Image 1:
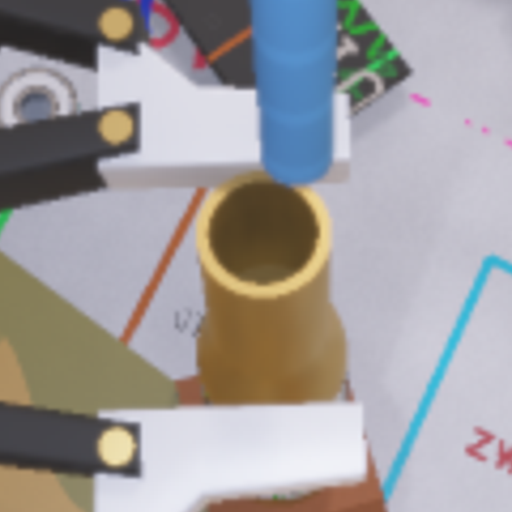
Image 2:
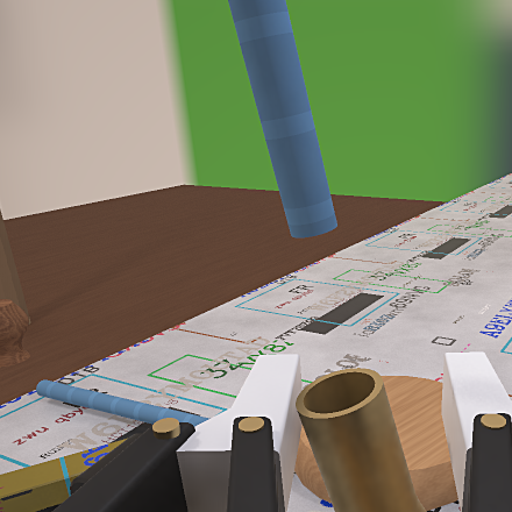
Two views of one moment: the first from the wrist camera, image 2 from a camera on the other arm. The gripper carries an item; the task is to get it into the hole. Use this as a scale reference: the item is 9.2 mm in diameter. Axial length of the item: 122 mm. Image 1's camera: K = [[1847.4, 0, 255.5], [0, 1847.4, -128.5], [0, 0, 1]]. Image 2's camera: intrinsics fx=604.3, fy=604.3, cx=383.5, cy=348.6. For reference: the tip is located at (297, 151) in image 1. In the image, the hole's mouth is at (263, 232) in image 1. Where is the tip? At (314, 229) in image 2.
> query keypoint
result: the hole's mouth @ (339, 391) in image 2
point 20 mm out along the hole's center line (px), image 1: (259, 168)
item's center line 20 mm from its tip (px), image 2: (287, 122)
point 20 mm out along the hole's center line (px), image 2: (311, 306)
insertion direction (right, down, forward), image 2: [0.24, 0.86, 0.44]
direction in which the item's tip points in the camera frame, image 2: [0.19, 0.88, 0.44]
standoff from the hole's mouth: 33.3 mm
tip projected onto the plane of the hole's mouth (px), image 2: (359, 375)
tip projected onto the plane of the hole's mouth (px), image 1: (300, 260)
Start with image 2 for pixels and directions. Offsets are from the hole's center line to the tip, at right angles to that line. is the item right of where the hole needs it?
yes
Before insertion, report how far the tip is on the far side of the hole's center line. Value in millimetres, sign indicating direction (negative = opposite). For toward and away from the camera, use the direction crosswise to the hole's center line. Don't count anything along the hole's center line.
+4.2
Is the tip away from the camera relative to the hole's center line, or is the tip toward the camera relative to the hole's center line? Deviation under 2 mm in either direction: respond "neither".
away
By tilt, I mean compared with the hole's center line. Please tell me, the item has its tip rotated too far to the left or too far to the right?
Too far to the left.
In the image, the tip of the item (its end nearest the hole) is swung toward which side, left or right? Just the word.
left
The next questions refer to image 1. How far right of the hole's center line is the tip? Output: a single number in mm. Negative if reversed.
+4.9
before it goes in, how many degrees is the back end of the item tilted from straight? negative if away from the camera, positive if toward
+3°
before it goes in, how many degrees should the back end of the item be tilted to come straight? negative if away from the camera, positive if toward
-3°
